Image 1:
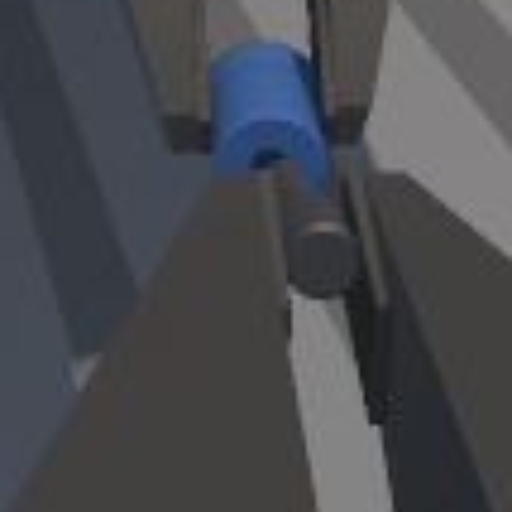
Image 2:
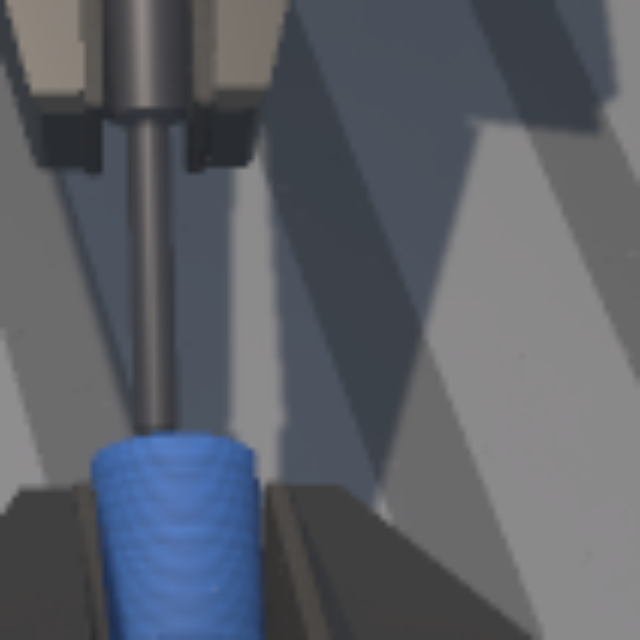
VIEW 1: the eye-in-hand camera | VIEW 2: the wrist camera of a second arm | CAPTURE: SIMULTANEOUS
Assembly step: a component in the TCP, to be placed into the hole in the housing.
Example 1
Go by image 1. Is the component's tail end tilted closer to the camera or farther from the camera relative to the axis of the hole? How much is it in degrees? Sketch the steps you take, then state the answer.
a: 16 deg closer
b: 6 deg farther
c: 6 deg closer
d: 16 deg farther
Leading end at (282, 173)
30 mm back along its center line: (306, 226)
If it were straight, that would be at (301, 294)
The difference has a component of 61.3 px closer to the camera
At about 7.31 px/mm, that's 61.3 / 7.31 = 8.4 mm
Its tail end leans asin(8.4 / 30) = 16° that way, so its leading end points farther from the camera
So: a
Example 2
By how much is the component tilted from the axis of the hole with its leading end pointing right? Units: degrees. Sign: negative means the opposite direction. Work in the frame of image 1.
-3
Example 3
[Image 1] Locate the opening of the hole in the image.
(269, 167)
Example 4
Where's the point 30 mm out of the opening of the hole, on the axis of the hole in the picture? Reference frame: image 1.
(286, 285)
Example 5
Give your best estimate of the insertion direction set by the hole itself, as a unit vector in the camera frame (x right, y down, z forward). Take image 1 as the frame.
[0.01, -0.47, 0.89]
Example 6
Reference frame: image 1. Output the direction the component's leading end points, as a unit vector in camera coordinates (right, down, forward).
[0.01, -0.19, 0.98]
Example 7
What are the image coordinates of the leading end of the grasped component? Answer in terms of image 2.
(156, 433)
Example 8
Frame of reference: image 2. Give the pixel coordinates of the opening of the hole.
(173, 457)
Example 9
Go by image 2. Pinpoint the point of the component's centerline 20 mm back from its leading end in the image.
(150, 224)
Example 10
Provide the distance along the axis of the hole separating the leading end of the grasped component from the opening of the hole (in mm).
2.4
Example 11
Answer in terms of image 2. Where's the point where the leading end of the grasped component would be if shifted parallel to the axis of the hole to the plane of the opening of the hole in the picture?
(157, 456)
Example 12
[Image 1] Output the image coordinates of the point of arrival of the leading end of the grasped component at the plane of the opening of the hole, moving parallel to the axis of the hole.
(281, 165)
